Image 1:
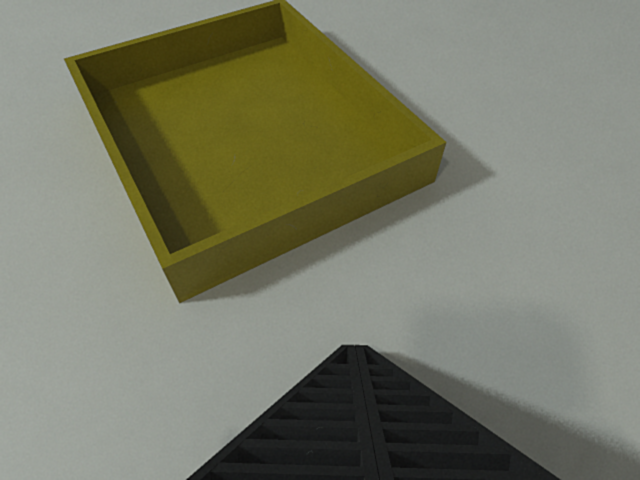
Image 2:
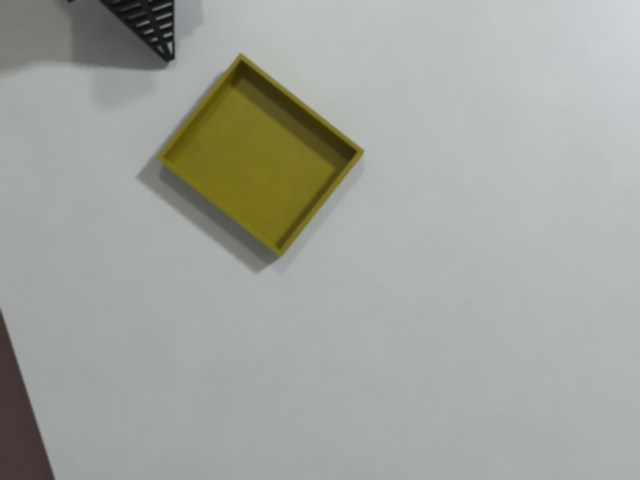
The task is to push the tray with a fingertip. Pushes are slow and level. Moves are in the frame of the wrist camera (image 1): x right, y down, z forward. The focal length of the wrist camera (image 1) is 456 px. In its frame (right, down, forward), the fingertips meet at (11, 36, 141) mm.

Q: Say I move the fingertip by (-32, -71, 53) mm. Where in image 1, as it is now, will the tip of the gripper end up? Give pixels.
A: (269, 156)

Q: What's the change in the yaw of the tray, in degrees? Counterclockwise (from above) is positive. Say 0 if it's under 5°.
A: 0

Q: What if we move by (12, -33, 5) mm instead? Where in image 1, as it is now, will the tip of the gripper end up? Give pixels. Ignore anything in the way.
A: (389, 248)

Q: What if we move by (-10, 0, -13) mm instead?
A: (323, 367)

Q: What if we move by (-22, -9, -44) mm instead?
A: (267, 363)

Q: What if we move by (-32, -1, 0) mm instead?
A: (250, 351)
